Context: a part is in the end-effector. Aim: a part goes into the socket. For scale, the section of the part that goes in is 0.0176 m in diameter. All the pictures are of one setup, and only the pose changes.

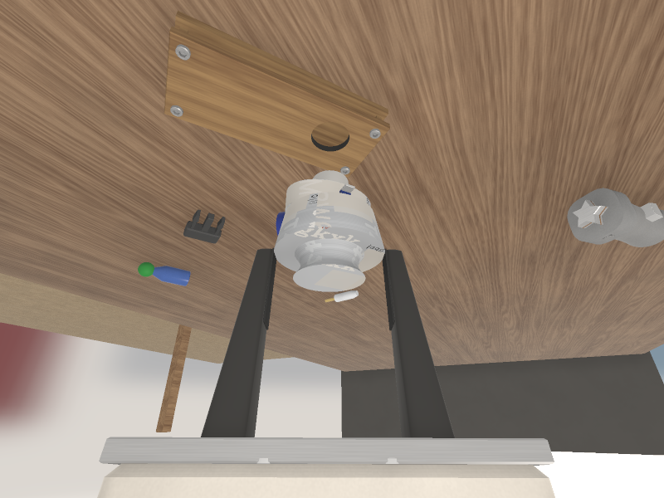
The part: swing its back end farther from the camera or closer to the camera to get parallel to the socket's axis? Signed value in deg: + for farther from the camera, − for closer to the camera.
0

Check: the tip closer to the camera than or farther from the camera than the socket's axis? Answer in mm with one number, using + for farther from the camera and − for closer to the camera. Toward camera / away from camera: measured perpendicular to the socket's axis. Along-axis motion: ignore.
0.0

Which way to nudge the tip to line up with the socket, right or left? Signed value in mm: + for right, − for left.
0.0

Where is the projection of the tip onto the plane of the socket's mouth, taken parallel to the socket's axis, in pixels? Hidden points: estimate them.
[330, 137]

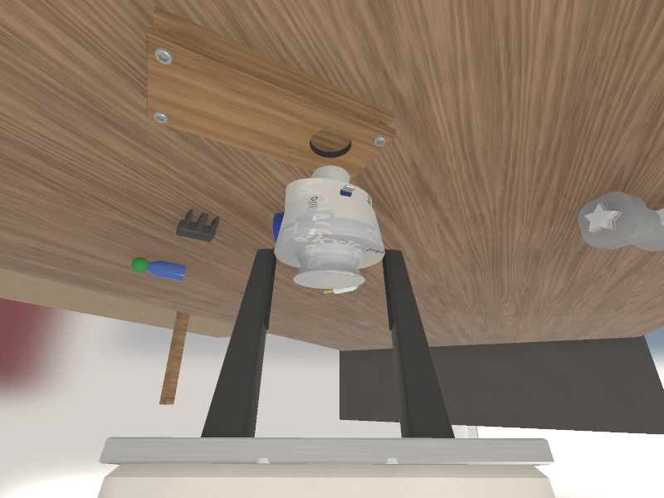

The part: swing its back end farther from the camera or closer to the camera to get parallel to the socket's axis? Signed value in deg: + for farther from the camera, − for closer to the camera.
-3

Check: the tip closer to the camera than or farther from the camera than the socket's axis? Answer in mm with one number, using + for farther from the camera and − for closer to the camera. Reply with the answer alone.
+2.9

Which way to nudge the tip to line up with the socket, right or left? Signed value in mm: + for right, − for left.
-0.1

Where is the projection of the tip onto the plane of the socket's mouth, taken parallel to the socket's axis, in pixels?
[330, 148]

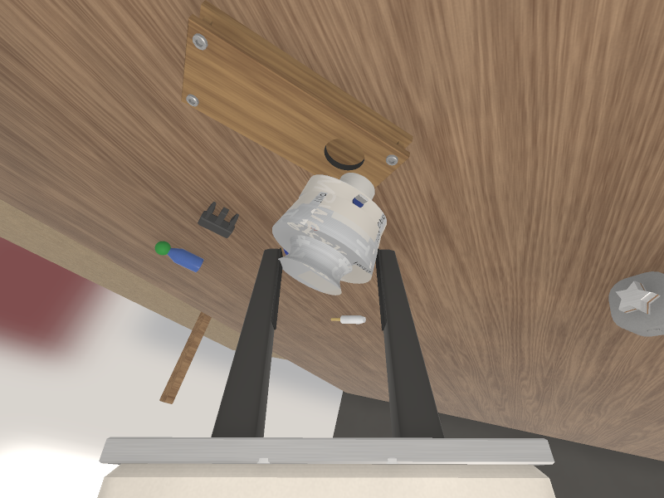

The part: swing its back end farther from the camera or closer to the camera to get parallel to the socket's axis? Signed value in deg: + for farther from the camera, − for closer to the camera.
-7

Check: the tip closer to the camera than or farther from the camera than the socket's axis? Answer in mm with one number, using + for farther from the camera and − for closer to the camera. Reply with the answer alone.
+1.5

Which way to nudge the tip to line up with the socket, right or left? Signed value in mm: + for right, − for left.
-10.4

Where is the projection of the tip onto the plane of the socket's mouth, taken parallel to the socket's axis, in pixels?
[364, 163]

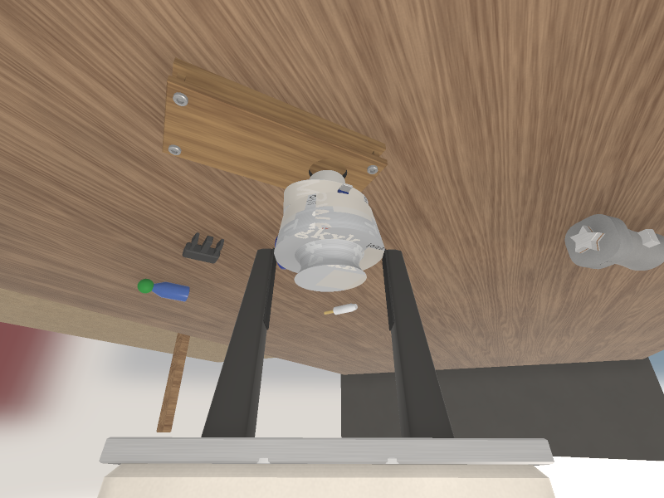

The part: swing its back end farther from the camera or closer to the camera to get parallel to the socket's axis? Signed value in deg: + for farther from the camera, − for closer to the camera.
0

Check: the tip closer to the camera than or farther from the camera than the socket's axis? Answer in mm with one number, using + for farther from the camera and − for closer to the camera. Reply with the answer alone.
-9.4

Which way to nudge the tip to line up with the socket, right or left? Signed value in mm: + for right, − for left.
+0.6

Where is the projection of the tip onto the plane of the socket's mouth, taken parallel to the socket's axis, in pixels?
[326, 160]

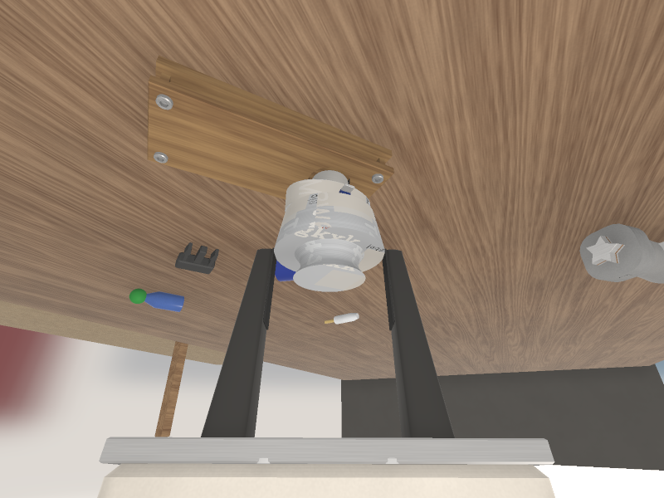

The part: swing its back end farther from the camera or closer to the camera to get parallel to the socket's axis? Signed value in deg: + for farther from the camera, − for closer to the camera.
0

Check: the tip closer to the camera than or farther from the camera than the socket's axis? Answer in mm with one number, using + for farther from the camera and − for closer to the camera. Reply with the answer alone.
-0.1

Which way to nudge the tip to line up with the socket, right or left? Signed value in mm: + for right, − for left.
-0.3

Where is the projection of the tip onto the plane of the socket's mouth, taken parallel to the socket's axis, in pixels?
[329, 181]

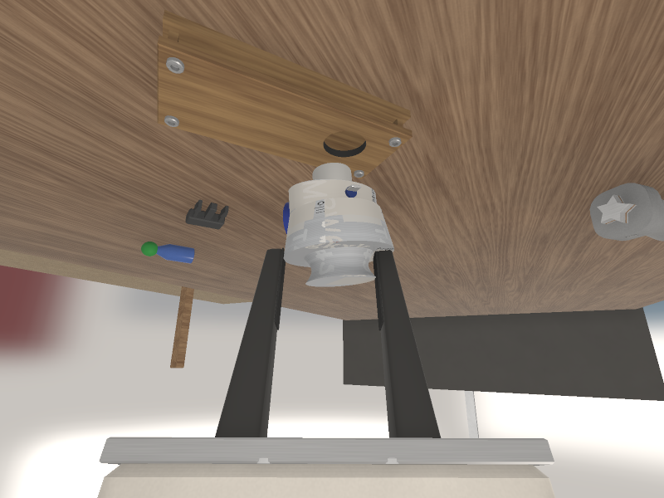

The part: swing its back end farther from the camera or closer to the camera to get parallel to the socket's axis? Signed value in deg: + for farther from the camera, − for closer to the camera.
-3

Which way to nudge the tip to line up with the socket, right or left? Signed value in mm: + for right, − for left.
+6.0

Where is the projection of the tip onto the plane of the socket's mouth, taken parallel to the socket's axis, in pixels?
[331, 145]

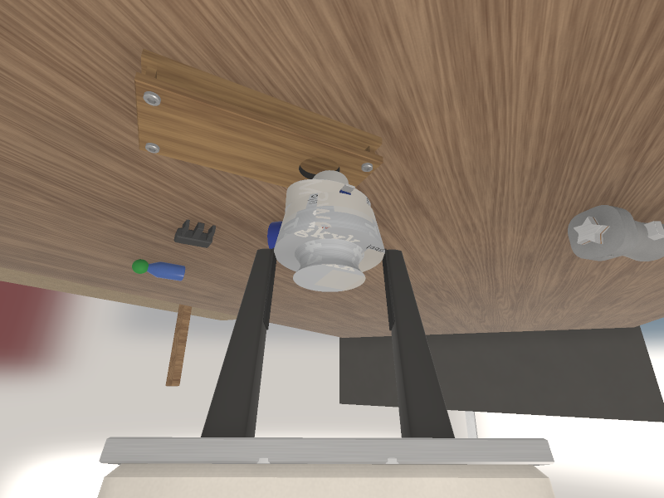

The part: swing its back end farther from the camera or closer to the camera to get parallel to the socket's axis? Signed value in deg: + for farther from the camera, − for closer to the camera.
+7

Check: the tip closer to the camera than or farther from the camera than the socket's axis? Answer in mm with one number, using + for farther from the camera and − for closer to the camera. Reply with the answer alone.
-0.5

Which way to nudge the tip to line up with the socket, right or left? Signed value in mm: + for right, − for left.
-5.2

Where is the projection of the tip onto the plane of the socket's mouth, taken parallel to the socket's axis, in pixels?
[330, 169]

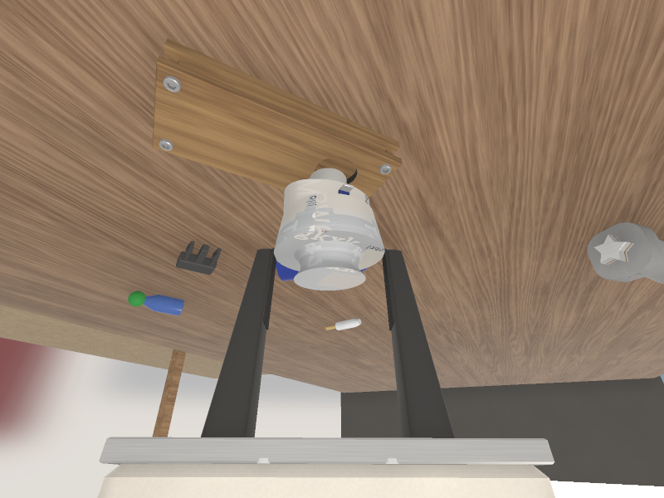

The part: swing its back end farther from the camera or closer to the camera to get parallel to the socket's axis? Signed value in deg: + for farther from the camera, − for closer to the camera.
-6

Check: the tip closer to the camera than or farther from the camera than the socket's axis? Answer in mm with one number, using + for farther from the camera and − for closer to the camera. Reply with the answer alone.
+1.5

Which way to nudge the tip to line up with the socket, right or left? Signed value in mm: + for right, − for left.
+3.8

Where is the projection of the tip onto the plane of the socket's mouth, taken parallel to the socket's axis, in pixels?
[327, 174]
